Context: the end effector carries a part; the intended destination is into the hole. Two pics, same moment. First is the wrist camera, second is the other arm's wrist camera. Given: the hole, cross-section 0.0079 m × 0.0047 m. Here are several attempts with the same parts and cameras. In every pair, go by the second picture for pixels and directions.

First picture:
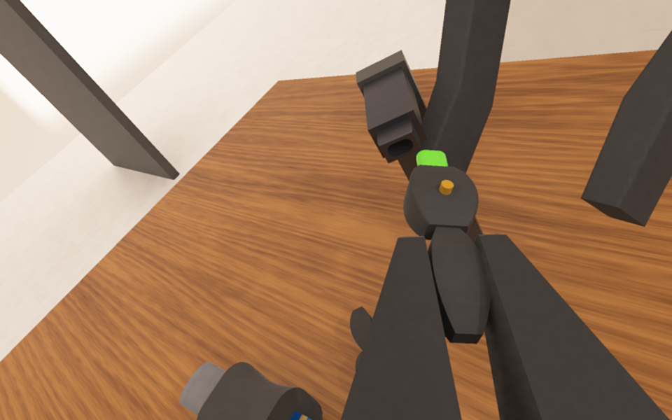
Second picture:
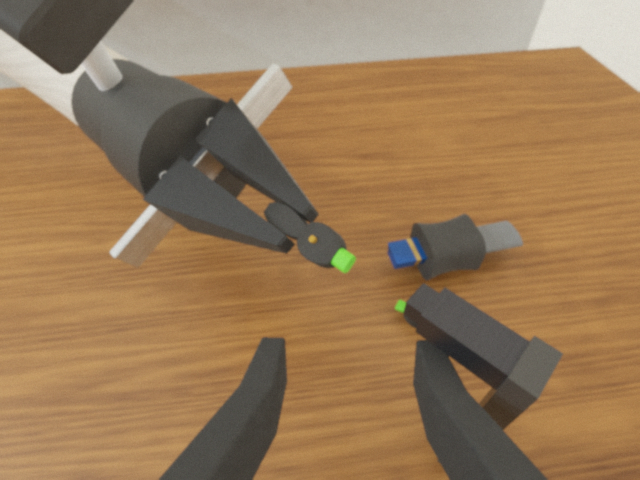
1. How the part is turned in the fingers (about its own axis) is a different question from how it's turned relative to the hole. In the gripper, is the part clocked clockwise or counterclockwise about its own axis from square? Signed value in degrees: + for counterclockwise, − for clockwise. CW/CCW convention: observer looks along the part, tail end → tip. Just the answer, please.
-8
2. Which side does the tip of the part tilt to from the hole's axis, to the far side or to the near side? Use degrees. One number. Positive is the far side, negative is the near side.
-7

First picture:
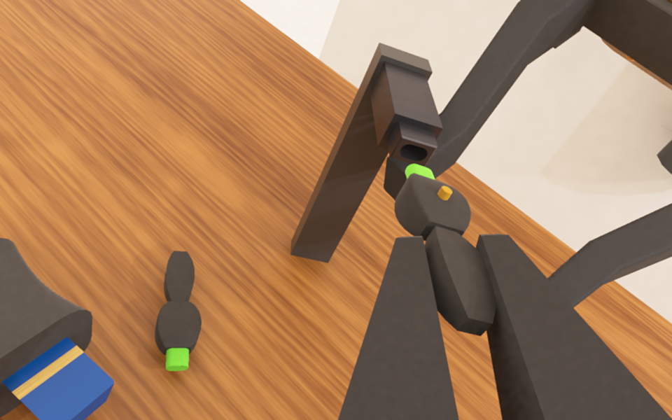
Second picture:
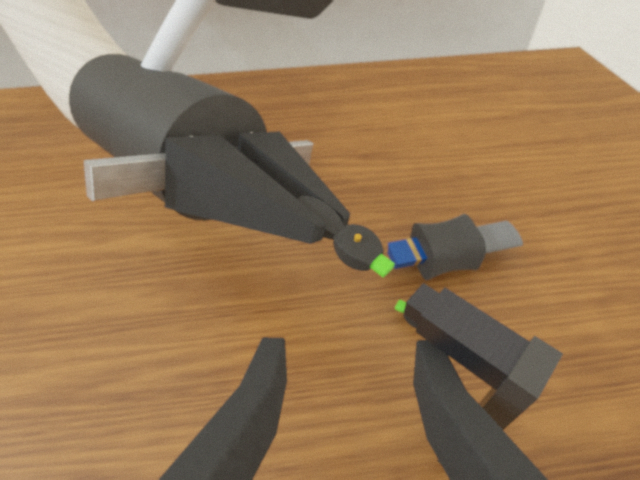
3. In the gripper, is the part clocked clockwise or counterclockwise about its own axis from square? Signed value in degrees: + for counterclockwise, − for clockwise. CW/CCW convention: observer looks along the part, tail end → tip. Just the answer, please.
-26
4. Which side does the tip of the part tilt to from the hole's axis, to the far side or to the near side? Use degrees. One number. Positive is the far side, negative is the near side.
5

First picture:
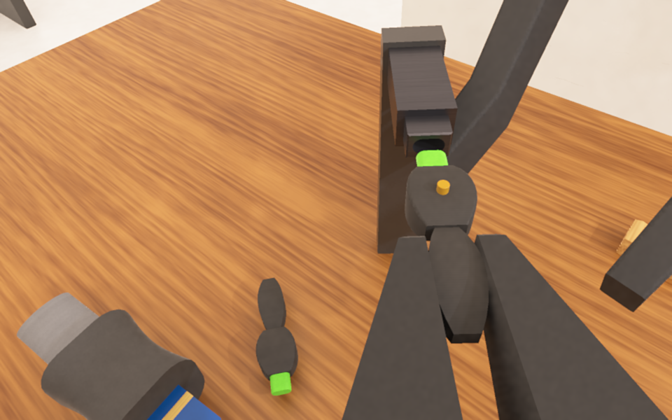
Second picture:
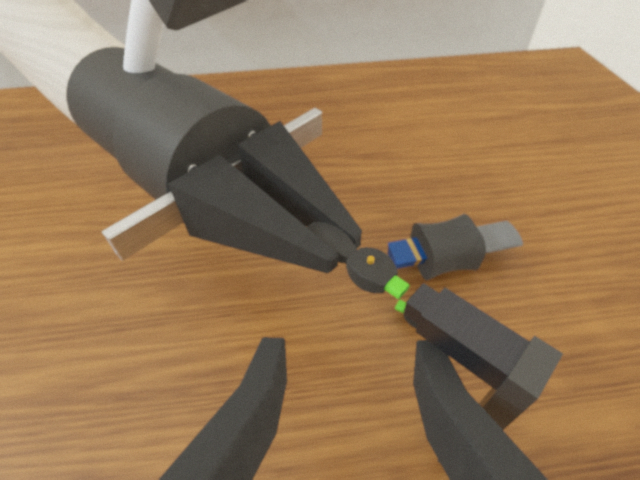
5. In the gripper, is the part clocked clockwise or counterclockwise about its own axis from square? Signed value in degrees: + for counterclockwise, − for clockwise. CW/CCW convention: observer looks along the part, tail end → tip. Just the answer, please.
0
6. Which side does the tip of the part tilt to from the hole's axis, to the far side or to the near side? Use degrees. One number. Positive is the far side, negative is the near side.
0

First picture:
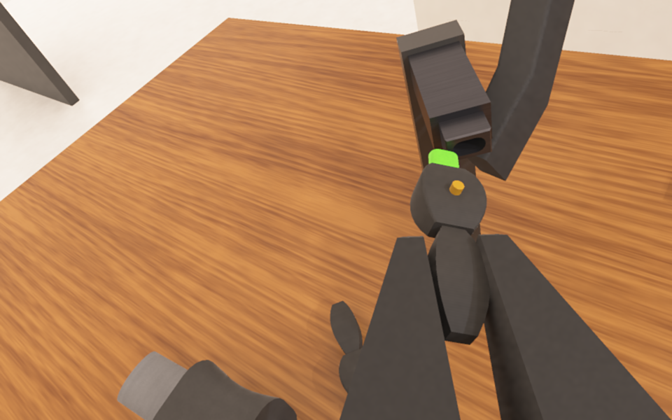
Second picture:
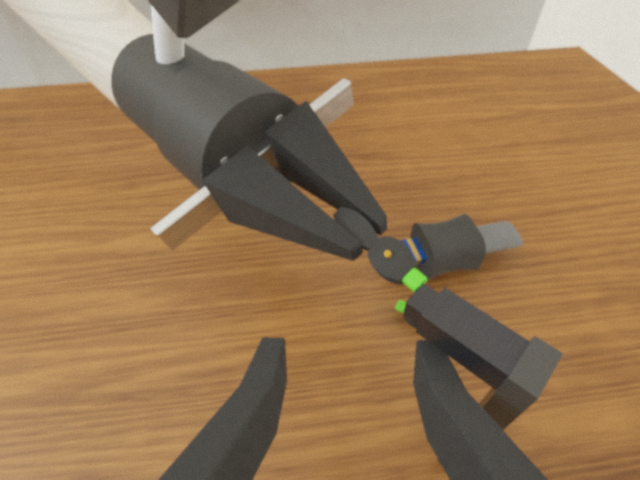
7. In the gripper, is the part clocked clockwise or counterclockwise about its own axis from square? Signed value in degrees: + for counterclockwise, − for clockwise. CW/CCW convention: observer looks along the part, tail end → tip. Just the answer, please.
-14
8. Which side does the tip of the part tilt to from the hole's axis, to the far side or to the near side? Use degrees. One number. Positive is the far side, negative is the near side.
-4
